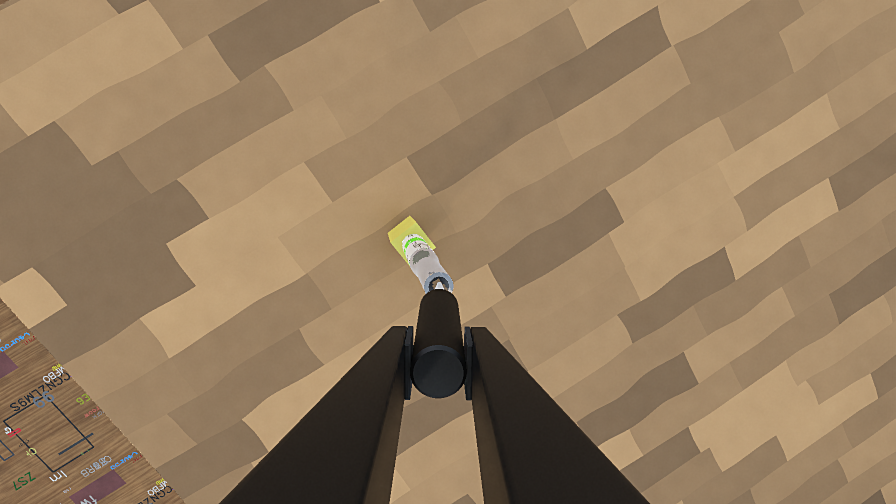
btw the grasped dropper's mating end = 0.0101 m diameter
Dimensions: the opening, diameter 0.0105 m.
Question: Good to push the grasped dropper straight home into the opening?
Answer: Not yet. Swing the grasped dropper's rear end 9° to the right, pivoting on its leading end. Shift the grasped dropper 1.6 mm toward the bottom of the picture. Then slide it straight in.

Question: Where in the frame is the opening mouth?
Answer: [438, 286]

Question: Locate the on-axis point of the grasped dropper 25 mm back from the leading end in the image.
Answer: [439, 297]

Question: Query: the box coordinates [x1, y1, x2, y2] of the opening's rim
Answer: [428, 276, 448, 296]

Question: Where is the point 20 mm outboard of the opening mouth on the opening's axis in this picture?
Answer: [445, 297]

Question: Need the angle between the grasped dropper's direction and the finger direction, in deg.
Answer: 0

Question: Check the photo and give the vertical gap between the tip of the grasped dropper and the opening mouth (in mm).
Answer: 0.3

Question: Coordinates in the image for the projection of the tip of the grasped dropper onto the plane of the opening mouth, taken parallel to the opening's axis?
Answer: [439, 283]
